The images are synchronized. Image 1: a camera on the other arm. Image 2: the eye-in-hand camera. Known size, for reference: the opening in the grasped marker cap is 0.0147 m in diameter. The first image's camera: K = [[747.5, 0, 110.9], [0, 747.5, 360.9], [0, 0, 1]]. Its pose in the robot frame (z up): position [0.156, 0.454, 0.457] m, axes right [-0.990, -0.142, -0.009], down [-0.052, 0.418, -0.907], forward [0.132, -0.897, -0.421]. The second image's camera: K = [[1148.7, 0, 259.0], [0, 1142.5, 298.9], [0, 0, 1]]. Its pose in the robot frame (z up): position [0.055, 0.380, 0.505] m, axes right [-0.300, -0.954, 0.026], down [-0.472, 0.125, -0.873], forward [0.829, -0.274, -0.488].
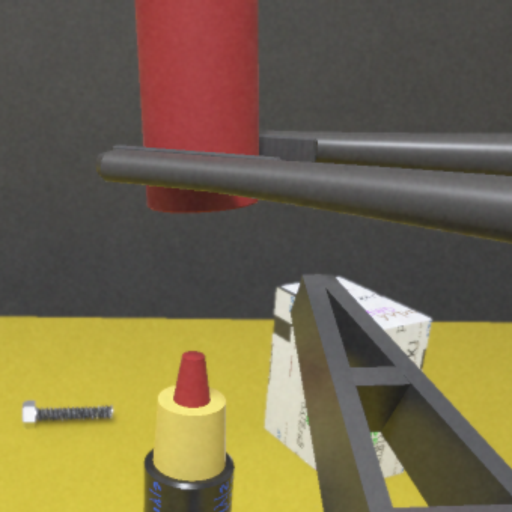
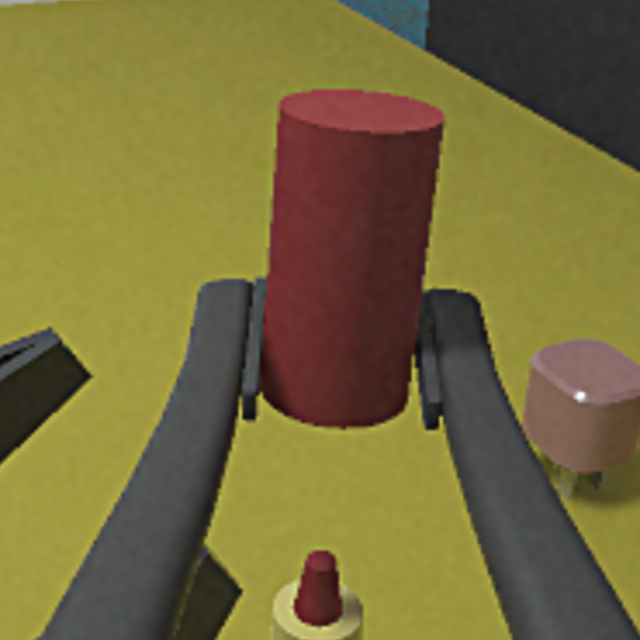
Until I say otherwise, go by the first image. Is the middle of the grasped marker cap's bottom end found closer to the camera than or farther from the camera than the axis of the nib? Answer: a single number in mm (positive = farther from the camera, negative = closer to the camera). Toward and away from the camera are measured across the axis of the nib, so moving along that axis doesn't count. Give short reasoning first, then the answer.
The first image: bottom at (202, 203), nib at (193, 355)
The second image: bottom at (333, 392), nib at (321, 560)
Let g be the gap along the axis, d the offset away from the first image's camera, and s the offset to the right in the first image
s ≈ 0.5 mm
In the first image it looks 23.9 mm out along the axis: 0.91 g + 0.41 d = 23.9
In the second image it looks 0.1 mm across the axis (right is positive): 0.91 d + 0.41 s = 0.1
Solving: g = 26.3 mm, d = -0.1 mm
Answer: -0.1

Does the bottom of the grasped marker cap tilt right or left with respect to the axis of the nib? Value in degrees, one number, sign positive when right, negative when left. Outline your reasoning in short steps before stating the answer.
Bottom at (202, 203)
20 mm back along its center line: (198, 66)
If it were straight, that would be at (208, 66)
The difference has a component of 10.5 px left
At about 6.87 px/mm, that's 10.5 / 6.87 = 1.5 mm
Its rear end leans asin(1.5 / 20) = 4° that way, so its bottom points right
Answer: +4

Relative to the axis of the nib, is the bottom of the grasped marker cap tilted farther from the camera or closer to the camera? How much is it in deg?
4° closer
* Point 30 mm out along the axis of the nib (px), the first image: (200, 179)
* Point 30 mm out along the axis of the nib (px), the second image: (334, 364)
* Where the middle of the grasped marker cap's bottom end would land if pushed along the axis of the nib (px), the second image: (321, 562)
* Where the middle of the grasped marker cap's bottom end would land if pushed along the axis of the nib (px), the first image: (196, 355)

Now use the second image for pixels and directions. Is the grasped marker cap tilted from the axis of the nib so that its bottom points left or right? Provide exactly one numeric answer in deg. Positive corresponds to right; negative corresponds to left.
-2

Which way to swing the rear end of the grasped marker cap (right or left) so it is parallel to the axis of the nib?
Left

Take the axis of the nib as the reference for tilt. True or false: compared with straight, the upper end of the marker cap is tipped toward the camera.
False
